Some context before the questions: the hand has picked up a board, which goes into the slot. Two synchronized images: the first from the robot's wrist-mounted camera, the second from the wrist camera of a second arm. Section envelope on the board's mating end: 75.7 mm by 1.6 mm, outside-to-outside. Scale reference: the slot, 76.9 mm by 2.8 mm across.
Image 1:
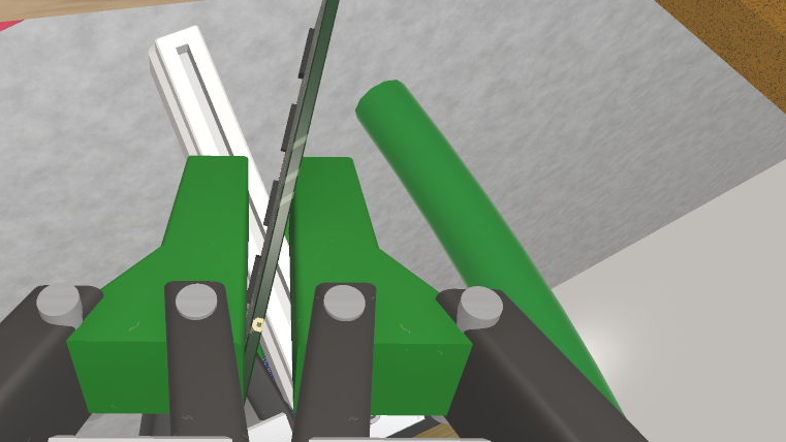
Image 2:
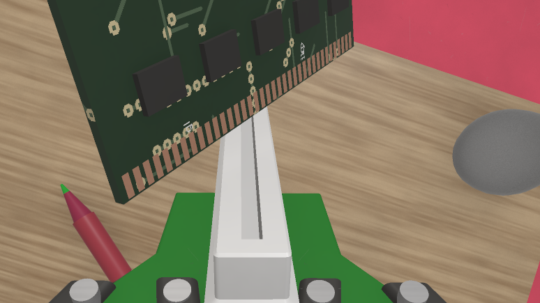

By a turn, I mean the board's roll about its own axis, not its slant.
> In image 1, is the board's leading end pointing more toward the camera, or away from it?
Away

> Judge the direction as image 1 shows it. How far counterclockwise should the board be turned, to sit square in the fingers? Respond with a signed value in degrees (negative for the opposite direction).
13

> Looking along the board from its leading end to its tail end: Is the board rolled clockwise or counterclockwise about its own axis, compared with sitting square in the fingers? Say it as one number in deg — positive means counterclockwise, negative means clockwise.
13
